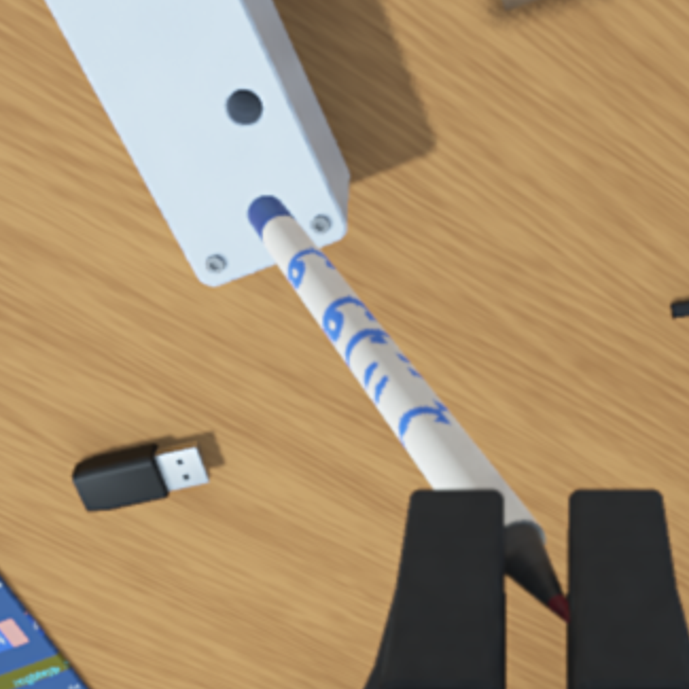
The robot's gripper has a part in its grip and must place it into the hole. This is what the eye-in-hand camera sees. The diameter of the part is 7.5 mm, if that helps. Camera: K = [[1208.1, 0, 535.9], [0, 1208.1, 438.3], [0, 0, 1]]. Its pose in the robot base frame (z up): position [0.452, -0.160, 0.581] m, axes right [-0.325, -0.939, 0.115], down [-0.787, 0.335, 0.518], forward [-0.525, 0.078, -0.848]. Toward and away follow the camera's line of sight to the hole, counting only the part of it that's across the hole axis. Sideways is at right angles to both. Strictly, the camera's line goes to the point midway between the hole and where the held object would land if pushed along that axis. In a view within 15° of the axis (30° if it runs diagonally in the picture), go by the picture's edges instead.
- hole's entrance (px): x=244, y=107
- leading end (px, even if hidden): x=265, y=212
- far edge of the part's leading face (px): x=262, y=225
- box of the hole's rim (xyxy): [226, 89, 263, 125]
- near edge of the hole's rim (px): x=249, y=90
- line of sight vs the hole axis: 17°
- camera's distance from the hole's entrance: 28.0 cm
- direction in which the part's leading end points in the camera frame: [-0.41, -0.47, 0.78]
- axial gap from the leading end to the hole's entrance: 42.6 mm
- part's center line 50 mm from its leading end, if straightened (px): x=241, y=326
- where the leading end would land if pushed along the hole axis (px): x=279, y=143
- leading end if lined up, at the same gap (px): x=224, y=172

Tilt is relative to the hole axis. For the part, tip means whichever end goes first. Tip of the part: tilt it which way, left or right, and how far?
16° to the right

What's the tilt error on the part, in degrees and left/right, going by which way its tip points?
16° left

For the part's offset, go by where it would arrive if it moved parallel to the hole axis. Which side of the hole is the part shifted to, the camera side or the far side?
The far side, 5.3 mm.

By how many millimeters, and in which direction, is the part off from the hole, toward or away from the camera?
5.3 mm away from the camera

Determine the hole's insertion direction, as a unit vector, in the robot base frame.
[0.00, 0.00, -1.00]

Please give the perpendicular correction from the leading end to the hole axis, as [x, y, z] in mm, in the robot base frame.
[9.8, 3.6, 0.0]

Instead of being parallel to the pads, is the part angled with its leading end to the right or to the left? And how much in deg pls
left, 24°

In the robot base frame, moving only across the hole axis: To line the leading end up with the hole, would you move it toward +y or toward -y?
+y

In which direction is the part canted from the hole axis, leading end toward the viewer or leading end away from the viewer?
away

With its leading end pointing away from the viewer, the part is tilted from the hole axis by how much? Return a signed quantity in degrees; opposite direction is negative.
7

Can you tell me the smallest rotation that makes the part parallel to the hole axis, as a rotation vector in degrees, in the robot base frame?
[-17, 5, 0]
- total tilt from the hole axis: 18°
